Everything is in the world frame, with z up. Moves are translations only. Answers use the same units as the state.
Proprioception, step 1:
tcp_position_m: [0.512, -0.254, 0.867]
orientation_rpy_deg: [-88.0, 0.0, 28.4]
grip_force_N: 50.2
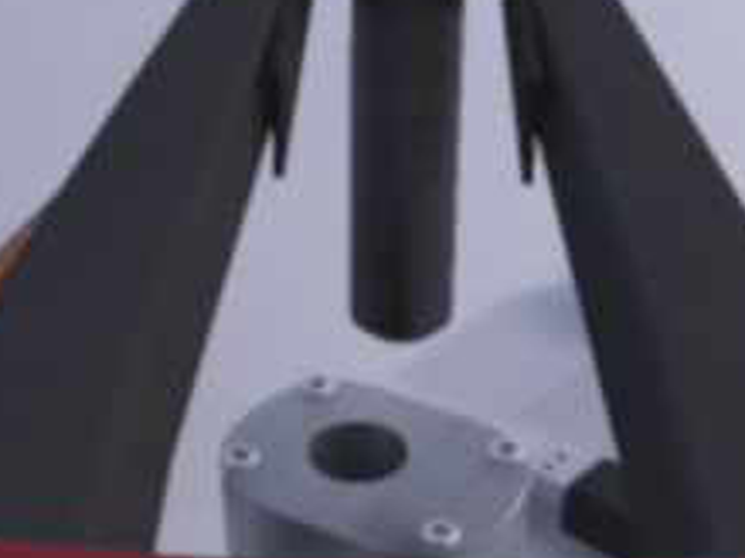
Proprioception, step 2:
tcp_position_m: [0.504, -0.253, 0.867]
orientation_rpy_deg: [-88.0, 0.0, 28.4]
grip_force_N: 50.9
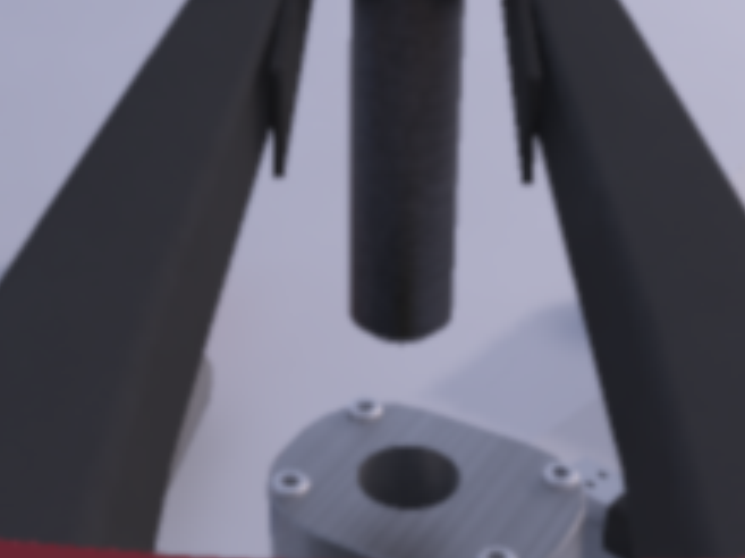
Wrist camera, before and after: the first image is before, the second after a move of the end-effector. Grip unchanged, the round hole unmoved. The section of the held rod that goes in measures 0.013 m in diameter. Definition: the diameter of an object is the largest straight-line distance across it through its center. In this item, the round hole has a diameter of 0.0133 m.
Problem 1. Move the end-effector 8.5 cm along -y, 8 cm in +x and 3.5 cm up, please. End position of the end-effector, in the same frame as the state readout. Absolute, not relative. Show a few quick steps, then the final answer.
Now at [0.504, -0.253, 0.867]
Move by [0.080, -0.085, 0.035]
x: 0.504 + 0.080 = 0.584
y: -0.253 - 0.085 = -0.338
z: 0.867 + 0.035 = 0.902
=> [0.584, -0.338, 0.902]
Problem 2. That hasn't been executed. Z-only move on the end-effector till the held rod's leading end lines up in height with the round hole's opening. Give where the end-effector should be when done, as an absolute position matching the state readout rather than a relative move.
[0.504, -0.253, 0.848]
